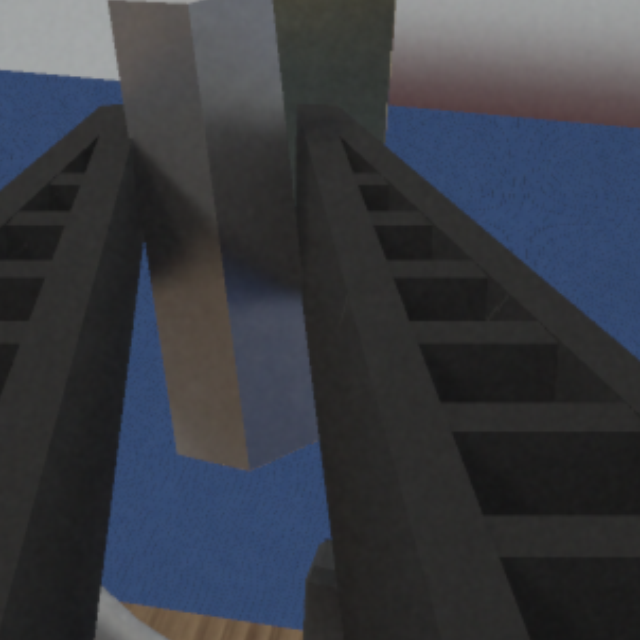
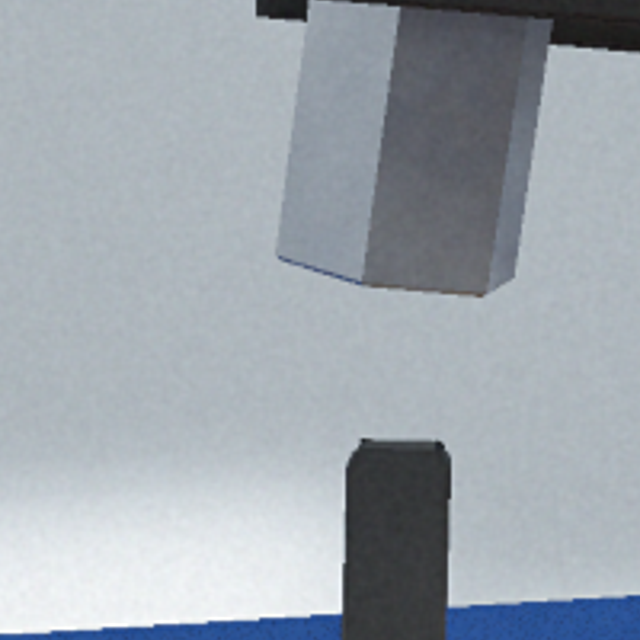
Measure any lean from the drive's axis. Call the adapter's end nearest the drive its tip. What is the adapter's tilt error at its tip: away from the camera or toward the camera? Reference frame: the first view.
The tip is off by 5° away from the camera.

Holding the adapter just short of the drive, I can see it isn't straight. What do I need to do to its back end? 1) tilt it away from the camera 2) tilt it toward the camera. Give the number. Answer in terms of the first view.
1

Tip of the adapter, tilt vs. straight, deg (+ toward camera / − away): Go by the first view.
-5°

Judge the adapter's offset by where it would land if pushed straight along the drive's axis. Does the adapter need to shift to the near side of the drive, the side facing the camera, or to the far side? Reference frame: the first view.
near

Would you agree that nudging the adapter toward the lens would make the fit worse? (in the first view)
No

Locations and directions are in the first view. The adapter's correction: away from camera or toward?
Toward the camera.

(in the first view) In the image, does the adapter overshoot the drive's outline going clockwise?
No.

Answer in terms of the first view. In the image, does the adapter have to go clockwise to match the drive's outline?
Yes.

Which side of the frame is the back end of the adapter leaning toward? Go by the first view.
Left

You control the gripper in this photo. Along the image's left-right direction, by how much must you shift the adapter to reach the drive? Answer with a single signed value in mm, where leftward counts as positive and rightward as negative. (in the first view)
-9 mm

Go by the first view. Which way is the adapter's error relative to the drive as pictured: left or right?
Left
